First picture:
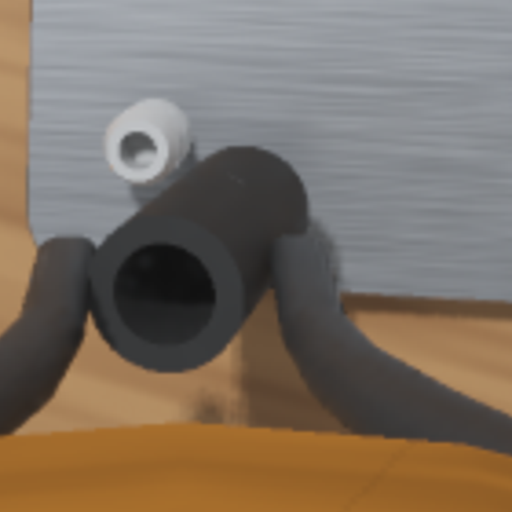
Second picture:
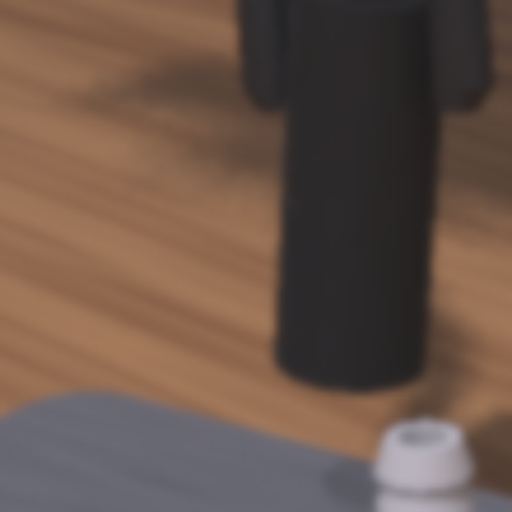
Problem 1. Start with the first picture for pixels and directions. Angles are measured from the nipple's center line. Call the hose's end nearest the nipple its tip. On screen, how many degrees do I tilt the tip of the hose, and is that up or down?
2°, down
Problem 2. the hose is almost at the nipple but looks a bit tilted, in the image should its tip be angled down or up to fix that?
its tip should be angled down.
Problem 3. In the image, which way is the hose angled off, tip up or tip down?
Tip up
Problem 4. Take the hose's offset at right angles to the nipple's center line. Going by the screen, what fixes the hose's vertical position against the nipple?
Bring it higher
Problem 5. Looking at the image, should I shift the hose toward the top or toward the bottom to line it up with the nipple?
Shift it toward the top of the image.
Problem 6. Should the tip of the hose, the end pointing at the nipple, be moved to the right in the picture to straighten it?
No
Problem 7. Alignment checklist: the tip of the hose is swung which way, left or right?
right
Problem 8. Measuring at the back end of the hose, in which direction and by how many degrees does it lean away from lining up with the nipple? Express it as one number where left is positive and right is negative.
+6°
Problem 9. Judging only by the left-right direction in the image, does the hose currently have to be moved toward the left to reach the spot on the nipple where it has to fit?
Yes
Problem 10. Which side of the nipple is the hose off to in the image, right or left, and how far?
Right, 11.6 mm
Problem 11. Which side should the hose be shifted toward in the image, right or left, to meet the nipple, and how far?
Left, 11.6 mm
